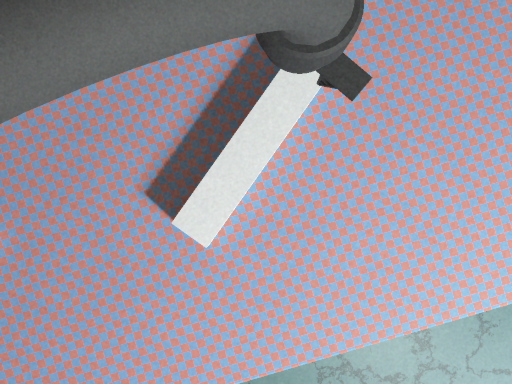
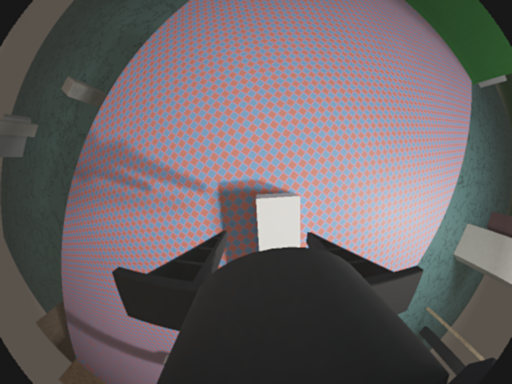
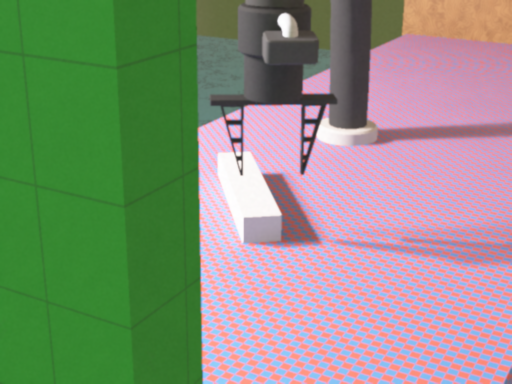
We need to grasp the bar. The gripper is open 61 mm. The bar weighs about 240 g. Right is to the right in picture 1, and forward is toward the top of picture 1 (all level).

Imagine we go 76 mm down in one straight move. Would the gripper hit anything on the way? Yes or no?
Yes
